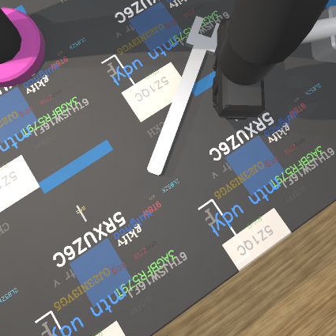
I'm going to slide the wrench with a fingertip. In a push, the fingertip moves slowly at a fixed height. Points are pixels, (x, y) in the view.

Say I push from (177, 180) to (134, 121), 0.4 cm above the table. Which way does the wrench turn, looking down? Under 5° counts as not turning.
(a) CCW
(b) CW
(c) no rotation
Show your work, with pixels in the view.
In the view, it goes mostly up.
The center of mass is at (185, 87).
The push's line passes left of the center of mass.
Pushing up, left of the center of mass, turns it clockwise.
Answer: b
